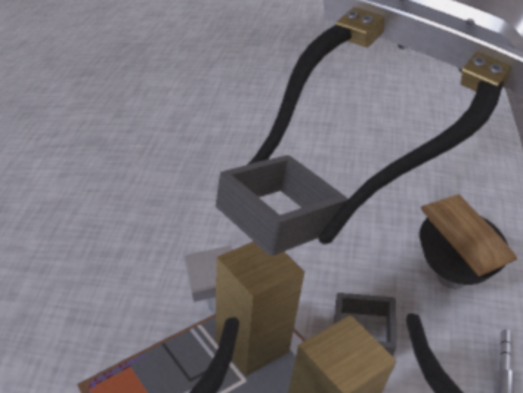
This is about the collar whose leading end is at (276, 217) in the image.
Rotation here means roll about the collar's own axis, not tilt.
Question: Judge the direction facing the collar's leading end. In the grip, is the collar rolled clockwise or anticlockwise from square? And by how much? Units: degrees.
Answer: Anticlockwise, 13°
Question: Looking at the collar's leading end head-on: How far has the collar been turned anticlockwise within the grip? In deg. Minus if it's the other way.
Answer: 13
